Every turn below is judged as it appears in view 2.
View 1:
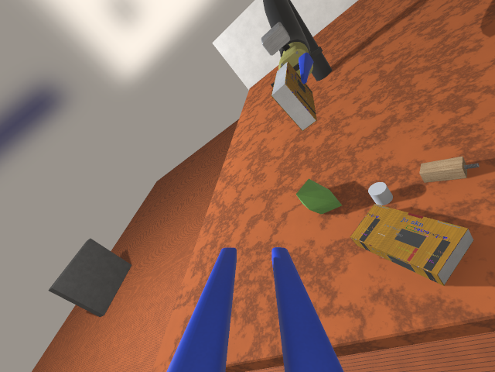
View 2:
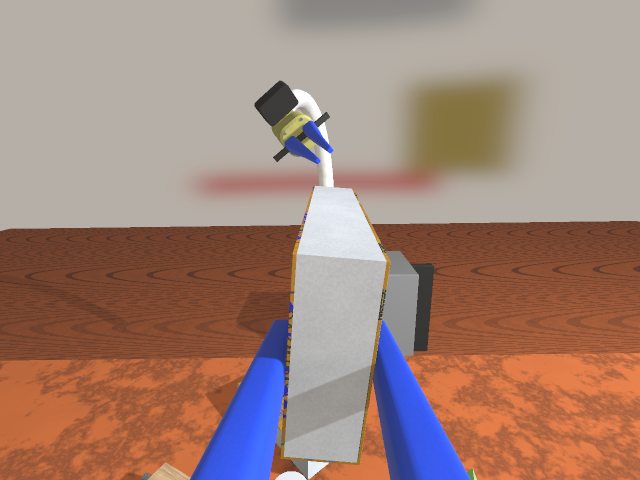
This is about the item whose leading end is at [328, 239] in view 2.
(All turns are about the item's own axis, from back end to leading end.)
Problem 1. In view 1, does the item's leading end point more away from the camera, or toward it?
Toward

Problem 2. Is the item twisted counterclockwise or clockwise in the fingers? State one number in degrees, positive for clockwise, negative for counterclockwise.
5

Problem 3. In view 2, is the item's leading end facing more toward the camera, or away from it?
Away

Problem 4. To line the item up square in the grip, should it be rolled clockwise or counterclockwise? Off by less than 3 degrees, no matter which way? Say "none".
Counterclockwise
